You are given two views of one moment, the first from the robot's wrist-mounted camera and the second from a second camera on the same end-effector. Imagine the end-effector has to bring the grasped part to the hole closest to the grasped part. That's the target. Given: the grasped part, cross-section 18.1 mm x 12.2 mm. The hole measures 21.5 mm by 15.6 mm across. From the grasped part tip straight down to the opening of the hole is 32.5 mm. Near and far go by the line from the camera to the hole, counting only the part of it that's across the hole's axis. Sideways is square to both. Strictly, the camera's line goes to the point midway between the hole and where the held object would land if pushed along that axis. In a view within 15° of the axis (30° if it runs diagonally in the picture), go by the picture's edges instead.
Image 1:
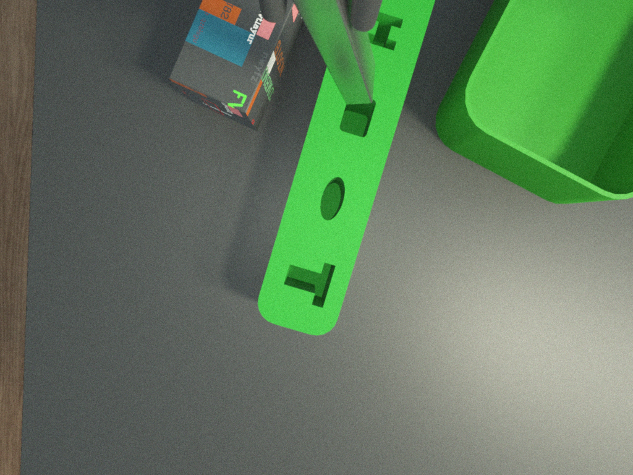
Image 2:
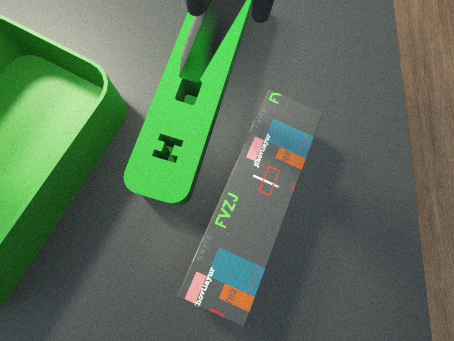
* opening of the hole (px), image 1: [357, 115]
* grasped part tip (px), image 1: [360, 84]
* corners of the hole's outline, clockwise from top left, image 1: [349, 92], [377, 100], [365, 138], [338, 130]
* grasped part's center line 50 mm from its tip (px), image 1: [332, 8]
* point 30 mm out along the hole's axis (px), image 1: [366, 93]
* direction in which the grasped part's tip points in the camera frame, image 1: [0.30, 0.03, 0.95]
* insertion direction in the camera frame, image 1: [-0.01, -0.04, 1.00]
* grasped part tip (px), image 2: [190, 67]
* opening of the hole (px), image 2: [188, 90]
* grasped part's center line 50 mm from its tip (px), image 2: [219, 4]
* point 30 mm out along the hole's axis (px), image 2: [185, 64]
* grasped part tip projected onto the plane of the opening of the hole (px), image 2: [193, 94]
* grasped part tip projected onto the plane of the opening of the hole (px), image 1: [352, 109]
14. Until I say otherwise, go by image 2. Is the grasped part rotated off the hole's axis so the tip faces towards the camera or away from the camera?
away
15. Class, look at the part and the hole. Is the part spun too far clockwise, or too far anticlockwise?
anticlockwise
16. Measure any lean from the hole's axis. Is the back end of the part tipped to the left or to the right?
right
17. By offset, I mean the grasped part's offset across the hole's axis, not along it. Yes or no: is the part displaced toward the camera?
Yes
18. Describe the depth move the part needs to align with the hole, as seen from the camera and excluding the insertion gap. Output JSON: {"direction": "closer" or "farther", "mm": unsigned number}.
{"direction": "farther", "mm": 4}
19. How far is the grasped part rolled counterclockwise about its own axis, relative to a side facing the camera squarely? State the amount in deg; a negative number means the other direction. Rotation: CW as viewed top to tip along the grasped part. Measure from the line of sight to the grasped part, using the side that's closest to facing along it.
16
